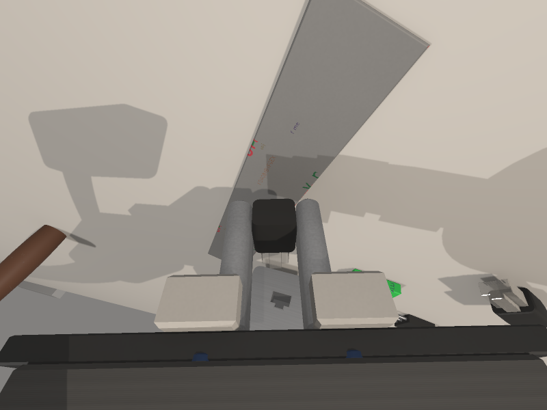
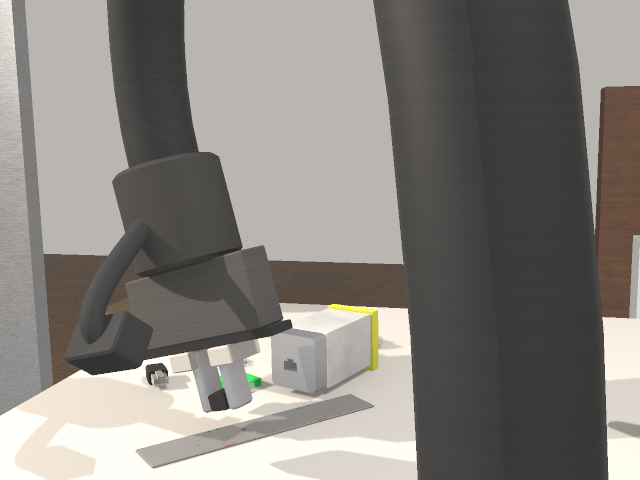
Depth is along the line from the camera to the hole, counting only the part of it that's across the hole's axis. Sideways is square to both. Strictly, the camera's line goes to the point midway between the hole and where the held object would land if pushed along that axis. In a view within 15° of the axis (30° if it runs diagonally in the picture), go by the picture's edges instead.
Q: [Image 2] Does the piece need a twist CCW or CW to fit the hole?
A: It needs a 17° twist CW.
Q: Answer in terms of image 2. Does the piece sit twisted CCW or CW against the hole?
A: It sits twisted 17° CCW.
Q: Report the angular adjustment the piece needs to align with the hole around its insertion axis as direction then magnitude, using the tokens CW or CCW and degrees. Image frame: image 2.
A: CW 17
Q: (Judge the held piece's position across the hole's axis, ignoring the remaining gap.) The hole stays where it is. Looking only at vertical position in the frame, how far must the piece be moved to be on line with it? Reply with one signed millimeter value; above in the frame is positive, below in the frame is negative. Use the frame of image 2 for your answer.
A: +1.1 mm
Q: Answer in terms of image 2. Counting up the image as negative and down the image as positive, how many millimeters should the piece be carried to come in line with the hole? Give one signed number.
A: -1.1 mm
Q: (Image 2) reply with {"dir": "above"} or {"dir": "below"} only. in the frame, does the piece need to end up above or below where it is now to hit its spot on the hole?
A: {"dir": "above"}
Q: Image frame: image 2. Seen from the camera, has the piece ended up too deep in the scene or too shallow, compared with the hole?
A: Too shallow
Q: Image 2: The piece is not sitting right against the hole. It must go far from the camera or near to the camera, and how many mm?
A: Far from the camera, by 2.9 mm.
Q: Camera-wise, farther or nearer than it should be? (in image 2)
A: Nearer
